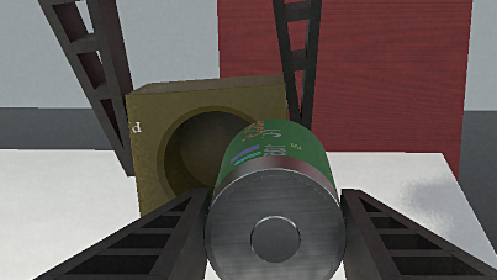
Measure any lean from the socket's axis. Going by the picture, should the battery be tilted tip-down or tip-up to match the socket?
tip-down
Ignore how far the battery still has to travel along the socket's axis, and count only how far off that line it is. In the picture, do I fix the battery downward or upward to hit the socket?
Fix it upward in the picture.
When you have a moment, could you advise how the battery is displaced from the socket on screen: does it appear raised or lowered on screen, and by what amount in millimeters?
Lowered, 0.6 mm
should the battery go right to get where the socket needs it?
no
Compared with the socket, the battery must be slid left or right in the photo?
Left
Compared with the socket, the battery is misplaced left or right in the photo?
Right
